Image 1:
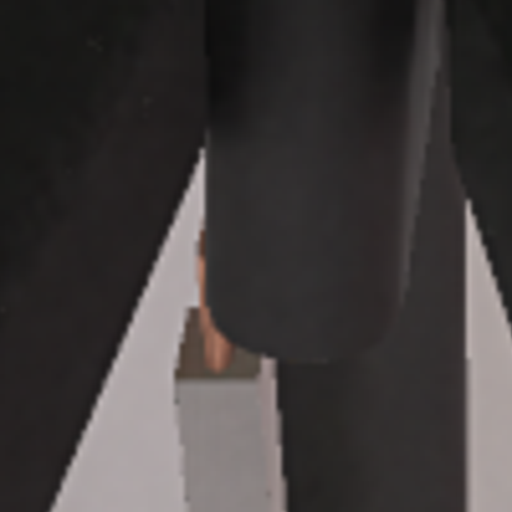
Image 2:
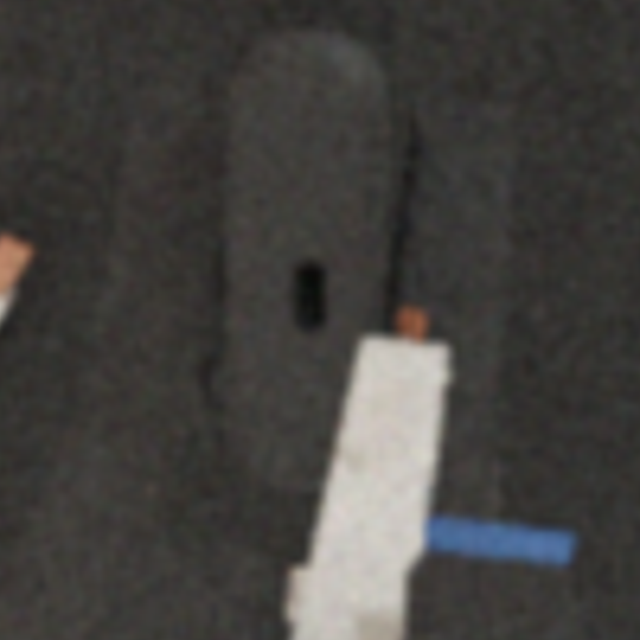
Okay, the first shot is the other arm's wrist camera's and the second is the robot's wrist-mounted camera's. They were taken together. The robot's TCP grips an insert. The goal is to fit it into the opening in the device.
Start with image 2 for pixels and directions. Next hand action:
Tilt the insert's rear end 4° right, pivoting on its tip. Roll it 3° counterclockwise, as seen from its rear end. Move the insert 8.1 mm left and 1.2 mm towards the camera. Then push it straight in.
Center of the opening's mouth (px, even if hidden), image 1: (329, 185)
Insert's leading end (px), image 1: (212, 234)
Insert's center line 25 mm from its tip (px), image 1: (236, 497)
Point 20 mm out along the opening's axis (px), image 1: (325, 404)
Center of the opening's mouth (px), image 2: (308, 298)
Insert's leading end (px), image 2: (409, 339)
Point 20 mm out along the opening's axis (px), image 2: (294, 403)
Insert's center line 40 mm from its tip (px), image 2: (365, 580)
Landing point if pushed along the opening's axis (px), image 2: (410, 321)
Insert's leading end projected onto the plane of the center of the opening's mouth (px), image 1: (212, 190)
